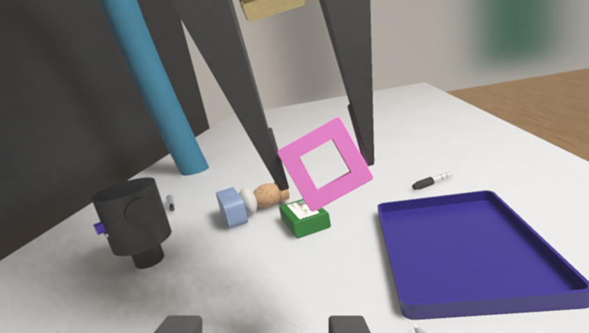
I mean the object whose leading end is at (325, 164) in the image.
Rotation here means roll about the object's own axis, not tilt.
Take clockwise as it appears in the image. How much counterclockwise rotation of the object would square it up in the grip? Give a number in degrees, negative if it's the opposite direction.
-13

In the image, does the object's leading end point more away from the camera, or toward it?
Toward

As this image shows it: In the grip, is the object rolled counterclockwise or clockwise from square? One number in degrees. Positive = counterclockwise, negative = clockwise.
13

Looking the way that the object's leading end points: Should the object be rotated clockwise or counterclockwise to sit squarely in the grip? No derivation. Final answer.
Counterclockwise

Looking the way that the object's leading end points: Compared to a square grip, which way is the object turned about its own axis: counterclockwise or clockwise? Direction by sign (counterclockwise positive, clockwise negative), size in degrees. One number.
-13
